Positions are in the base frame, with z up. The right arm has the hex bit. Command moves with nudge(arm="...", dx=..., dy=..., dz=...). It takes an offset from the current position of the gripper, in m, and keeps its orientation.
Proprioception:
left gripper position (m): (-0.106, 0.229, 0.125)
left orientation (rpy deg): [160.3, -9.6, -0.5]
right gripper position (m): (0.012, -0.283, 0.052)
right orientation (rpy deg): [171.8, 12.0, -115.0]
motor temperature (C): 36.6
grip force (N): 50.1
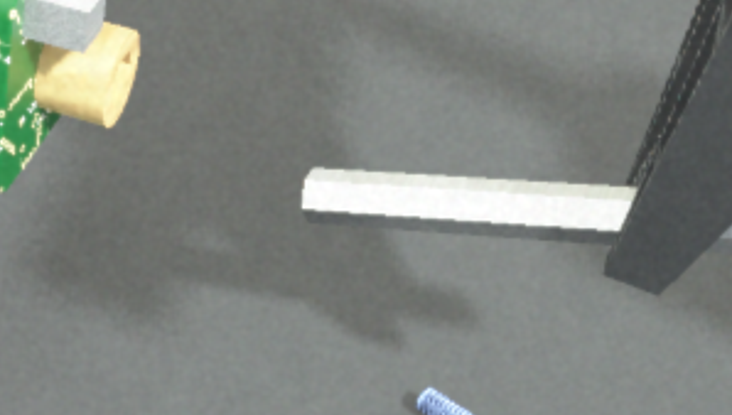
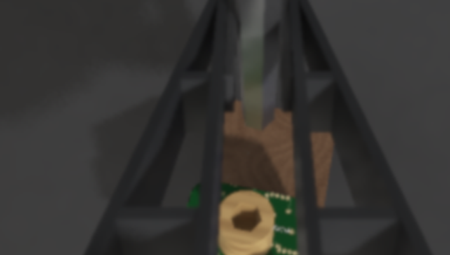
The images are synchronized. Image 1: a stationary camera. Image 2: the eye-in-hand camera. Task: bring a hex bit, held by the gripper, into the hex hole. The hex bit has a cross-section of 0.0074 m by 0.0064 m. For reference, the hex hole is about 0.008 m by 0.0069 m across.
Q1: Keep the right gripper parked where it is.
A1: nudge(arm="right", dx=0.000, dy=0.000, dz=0.000)
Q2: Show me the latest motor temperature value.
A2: 36.6 C
